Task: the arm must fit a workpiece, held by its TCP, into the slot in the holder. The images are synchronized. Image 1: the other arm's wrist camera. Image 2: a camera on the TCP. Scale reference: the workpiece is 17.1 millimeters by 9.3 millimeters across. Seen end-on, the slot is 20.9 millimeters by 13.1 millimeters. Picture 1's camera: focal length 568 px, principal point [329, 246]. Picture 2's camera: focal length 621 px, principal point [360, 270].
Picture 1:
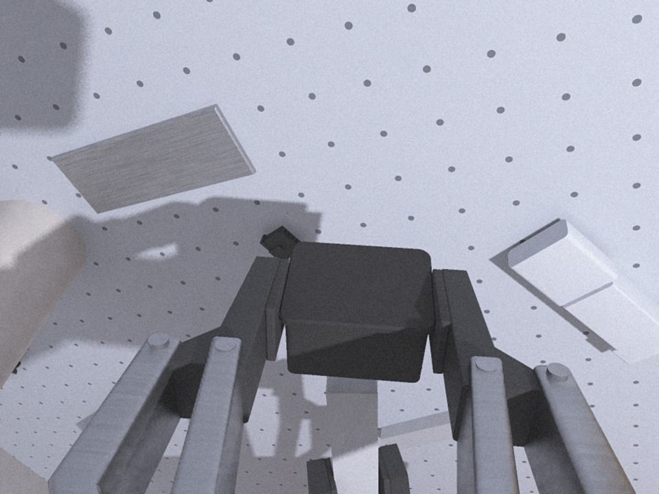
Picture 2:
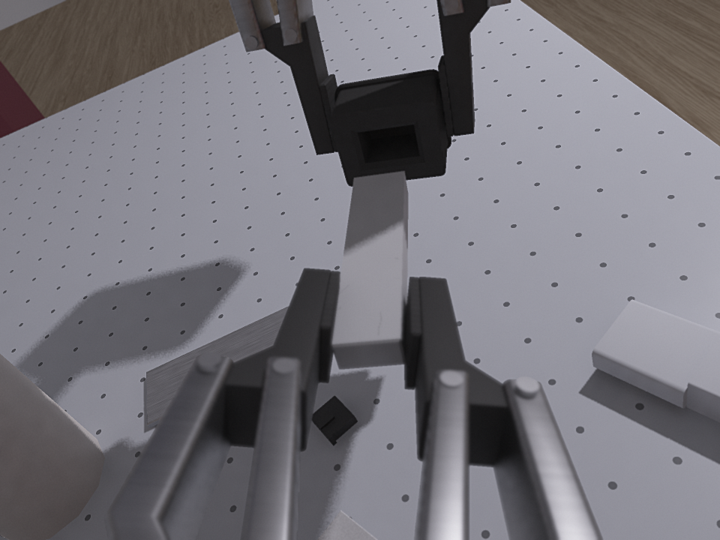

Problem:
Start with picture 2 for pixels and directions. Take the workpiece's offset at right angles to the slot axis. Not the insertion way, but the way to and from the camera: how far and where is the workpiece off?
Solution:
1.7 mm too far from the camera
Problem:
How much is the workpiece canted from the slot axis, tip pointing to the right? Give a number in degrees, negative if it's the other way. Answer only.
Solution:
-4
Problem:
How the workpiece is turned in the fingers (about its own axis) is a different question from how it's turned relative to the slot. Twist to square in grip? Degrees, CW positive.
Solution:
+14°
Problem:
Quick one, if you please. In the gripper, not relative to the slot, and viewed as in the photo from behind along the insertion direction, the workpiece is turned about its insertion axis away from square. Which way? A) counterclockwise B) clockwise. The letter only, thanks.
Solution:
A
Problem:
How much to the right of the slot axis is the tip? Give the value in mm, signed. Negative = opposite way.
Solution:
0.4
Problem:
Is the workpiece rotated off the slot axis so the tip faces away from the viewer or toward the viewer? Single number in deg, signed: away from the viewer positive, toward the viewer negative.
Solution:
1
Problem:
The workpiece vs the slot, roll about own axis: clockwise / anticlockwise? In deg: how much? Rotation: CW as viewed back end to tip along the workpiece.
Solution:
Clockwise, 2°
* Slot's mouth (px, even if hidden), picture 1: [355, 338]
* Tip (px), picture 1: [351, 381]
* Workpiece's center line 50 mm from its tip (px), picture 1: [356, 461]
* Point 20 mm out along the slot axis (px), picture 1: [352, 379]
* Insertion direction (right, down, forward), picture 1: [0.02, -0.78, -0.63]
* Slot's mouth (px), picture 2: [388, 146]
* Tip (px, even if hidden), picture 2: [381, 185]
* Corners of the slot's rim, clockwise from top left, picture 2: [356, 134], [413, 126], [419, 158], [364, 165]
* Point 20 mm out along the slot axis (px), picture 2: [382, 176]
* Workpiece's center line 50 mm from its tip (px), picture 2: [374, 282]
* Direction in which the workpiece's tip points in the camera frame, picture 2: [0.07, -0.65, 0.76]
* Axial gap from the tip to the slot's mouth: 22.8 mm
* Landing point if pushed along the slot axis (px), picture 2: [388, 151]
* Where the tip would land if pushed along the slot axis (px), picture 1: [354, 334]
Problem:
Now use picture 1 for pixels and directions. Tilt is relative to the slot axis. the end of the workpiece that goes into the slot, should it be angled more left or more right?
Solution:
right
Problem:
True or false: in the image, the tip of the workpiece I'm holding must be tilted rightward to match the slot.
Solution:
True
